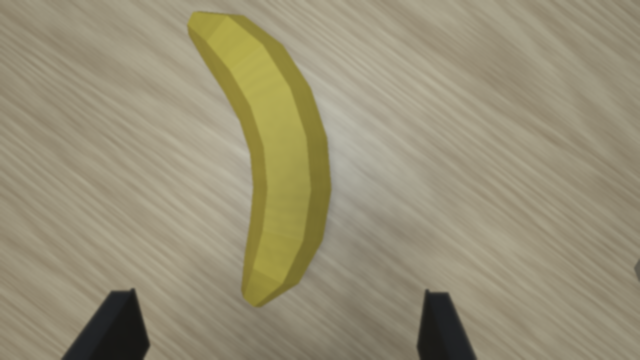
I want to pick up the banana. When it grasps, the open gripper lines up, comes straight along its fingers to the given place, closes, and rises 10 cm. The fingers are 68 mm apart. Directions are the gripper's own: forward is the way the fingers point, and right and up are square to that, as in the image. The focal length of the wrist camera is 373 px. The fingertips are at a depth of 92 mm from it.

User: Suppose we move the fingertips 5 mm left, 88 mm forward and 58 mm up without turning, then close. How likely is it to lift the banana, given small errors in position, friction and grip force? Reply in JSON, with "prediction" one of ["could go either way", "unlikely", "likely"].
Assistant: {"prediction": "unlikely"}

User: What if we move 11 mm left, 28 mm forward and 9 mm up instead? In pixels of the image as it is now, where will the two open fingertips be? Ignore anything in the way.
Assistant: (142, 225) and (365, 226)

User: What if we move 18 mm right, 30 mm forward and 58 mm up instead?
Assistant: (219, 53) and (491, 53)

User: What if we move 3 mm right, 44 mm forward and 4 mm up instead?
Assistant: (206, 212) and (401, 213)

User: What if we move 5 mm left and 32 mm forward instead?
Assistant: (170, 242) and (381, 243)

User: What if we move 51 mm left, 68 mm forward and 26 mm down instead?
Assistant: (107, 242) and (260, 243)
